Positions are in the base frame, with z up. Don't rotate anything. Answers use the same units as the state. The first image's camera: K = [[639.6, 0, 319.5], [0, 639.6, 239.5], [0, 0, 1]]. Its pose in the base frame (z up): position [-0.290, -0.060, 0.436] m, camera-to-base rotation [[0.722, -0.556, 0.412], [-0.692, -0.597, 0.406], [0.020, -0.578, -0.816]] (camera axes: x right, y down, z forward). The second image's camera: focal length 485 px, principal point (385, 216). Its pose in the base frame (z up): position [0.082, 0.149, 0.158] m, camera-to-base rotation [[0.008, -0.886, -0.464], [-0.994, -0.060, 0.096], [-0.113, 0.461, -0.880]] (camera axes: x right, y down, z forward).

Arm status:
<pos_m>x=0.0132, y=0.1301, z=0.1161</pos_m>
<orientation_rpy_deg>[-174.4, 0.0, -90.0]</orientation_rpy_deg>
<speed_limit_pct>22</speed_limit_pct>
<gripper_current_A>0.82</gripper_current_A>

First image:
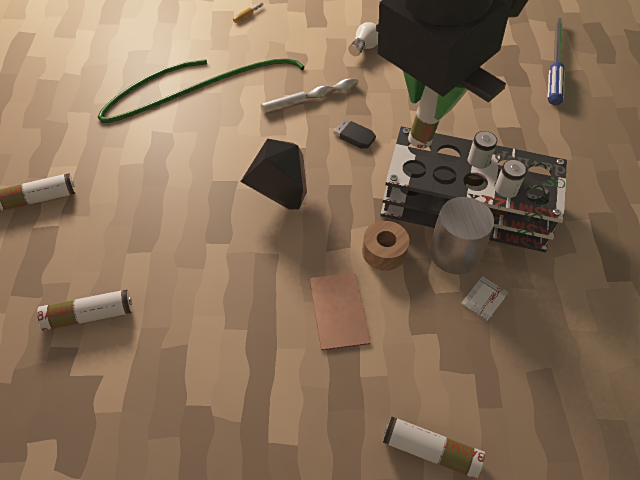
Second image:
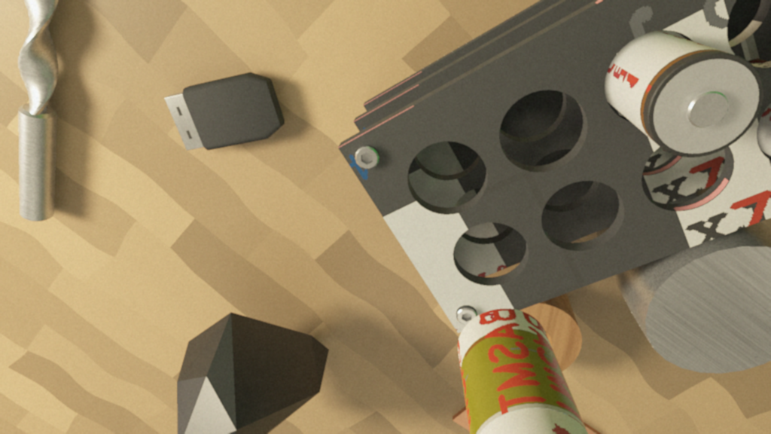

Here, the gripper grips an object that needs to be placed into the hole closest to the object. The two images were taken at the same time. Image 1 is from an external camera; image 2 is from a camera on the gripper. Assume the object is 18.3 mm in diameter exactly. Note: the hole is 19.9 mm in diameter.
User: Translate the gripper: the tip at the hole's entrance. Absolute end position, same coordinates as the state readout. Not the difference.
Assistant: x=0.0141, y=0.1300, z=0.0825

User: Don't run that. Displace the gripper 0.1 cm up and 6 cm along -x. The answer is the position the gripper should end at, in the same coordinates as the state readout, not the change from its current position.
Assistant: x=-0.0468, y=0.1301, z=0.1171
